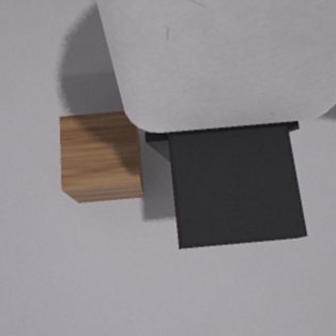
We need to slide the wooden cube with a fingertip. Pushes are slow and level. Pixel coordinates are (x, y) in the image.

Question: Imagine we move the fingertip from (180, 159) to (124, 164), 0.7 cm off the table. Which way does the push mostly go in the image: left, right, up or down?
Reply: left

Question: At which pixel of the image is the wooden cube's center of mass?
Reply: (104, 159)

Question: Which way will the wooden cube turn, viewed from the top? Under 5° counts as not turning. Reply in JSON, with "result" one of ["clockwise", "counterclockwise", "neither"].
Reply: {"result": "neither"}
